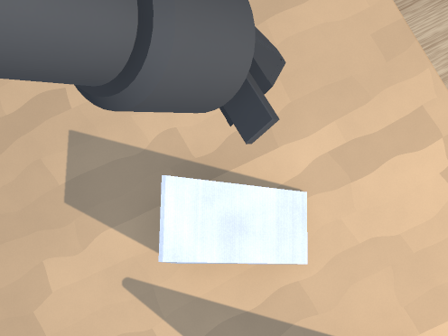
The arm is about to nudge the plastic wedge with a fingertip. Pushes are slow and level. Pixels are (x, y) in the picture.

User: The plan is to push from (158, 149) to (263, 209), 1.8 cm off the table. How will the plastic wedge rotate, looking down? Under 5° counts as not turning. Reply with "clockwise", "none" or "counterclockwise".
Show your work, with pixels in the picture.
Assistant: In the picture, it goes mostly right.
The center of mass is at (221, 225).
The push's line passes above the center of mass.
Pushing right, above the center of mass, turns it clockwise.
Answer: clockwise
